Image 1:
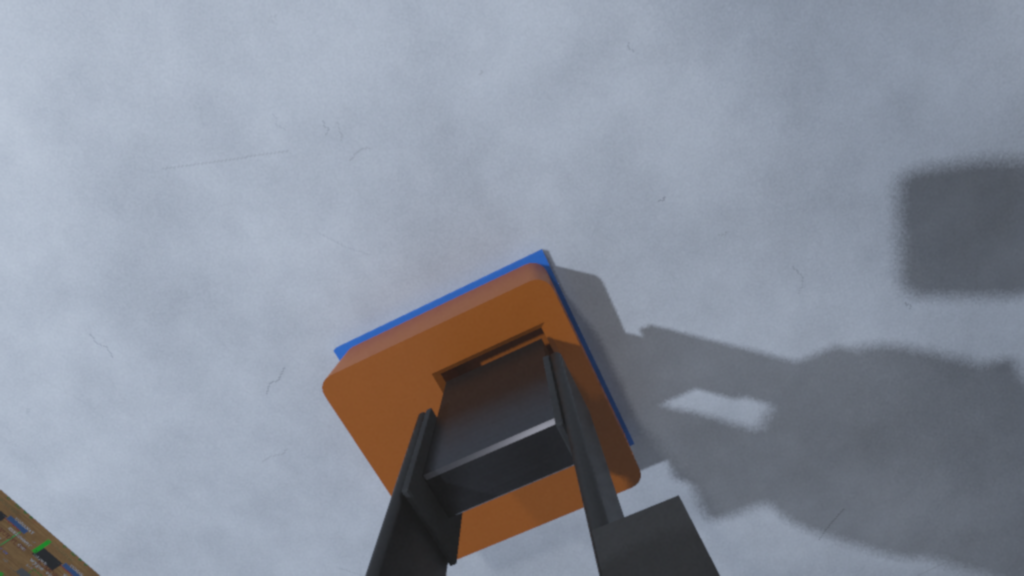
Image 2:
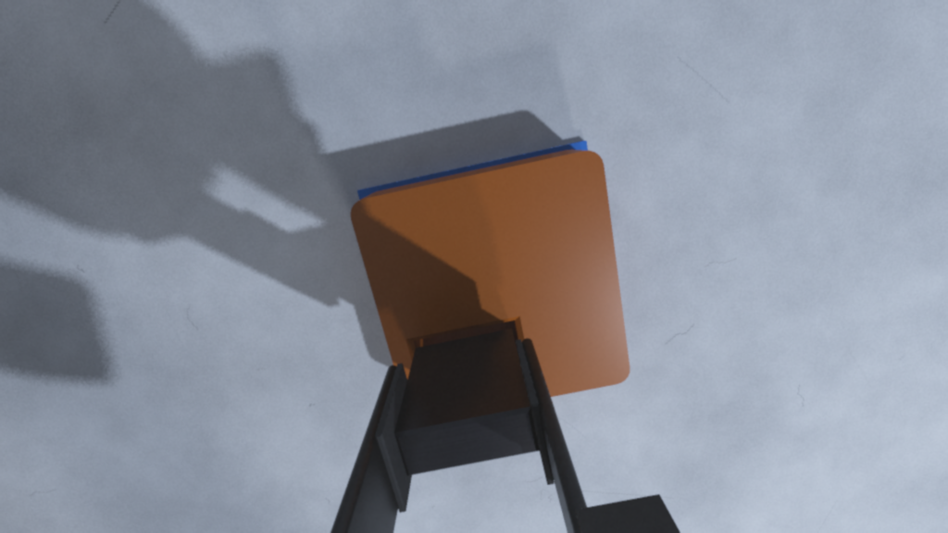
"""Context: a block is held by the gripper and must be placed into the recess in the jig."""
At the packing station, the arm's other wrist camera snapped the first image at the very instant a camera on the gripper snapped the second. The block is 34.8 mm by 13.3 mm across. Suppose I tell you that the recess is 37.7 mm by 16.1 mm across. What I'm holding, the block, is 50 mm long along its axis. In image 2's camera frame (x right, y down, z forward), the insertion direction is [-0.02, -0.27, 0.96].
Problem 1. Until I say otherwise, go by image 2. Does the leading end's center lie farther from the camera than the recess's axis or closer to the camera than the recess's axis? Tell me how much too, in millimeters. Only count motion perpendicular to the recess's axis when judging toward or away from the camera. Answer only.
0.3 mm closer

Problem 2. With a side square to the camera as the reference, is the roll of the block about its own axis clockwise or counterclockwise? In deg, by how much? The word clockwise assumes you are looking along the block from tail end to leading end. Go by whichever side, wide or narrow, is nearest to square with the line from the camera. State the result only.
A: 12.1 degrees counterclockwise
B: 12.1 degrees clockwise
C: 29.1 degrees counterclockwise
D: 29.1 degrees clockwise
A

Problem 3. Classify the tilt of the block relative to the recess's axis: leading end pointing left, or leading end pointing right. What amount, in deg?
0.0 degrees

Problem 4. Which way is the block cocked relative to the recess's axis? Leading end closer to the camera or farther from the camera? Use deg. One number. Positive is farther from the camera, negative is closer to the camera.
0.0
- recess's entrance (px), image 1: (500, 373)
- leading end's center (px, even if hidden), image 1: (502, 375)
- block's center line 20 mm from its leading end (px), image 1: (502, 406)
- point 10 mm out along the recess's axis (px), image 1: (500, 387)
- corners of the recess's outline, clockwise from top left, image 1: (439, 376), (541, 329), (562, 370), (462, 414)
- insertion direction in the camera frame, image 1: [-0.02, -0.27, 0.96]
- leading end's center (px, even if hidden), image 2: (467, 353)
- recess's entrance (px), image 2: (468, 352)
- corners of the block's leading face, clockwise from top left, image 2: (418, 348), (509, 330), (515, 358), (426, 376)
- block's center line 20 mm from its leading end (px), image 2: (467, 382)
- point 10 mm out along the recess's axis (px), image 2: (468, 366)
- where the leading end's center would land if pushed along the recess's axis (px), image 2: (467, 351)
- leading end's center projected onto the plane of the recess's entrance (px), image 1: (502, 373)
